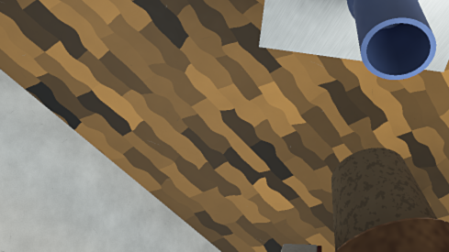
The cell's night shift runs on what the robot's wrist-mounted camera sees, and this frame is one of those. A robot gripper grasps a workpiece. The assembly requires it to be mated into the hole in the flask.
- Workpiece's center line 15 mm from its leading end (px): (382, 221)
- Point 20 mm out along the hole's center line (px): (407, 78)
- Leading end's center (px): (368, 175)
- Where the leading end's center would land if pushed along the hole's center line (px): (351, 47)
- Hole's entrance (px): (398, 50)
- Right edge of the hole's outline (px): (430, 43)
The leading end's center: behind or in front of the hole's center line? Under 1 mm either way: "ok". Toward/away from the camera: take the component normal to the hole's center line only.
In front
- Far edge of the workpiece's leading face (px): (375, 198)
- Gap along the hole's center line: 67.9 mm
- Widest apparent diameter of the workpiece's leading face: 76 px
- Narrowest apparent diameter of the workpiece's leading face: 49 px
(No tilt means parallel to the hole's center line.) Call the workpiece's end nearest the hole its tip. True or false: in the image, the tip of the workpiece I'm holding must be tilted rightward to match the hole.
True
